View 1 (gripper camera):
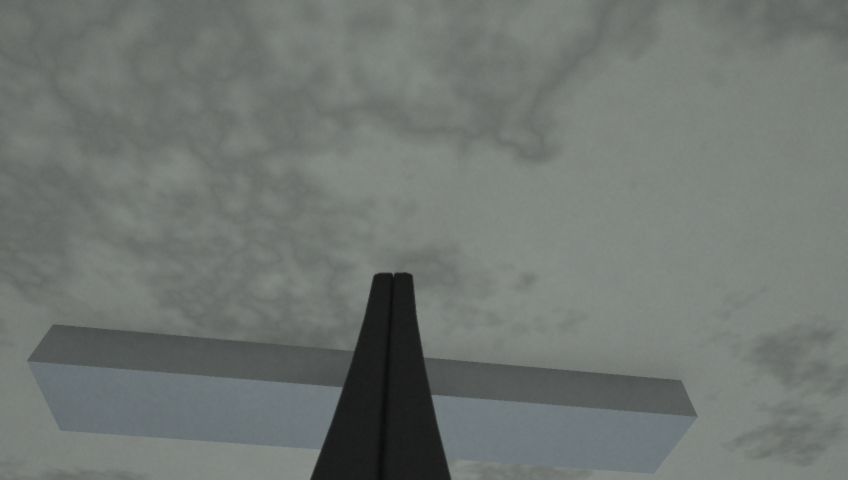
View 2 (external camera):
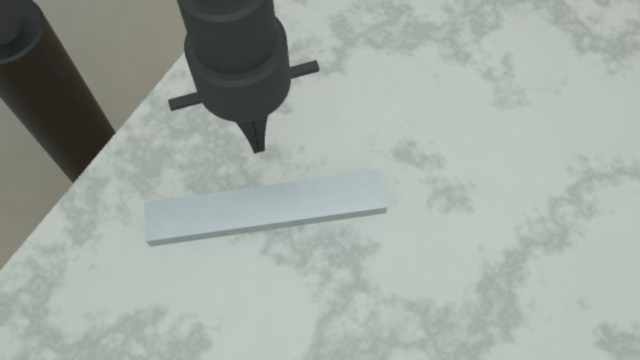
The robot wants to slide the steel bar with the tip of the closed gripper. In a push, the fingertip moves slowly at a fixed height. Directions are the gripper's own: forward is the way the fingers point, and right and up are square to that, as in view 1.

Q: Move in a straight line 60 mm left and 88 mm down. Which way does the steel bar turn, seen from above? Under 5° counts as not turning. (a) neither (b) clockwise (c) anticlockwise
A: c

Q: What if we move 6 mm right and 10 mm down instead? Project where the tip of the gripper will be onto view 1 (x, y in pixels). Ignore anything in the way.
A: (414, 306)

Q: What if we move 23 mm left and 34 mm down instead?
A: (328, 360)

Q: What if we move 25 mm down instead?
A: (397, 341)
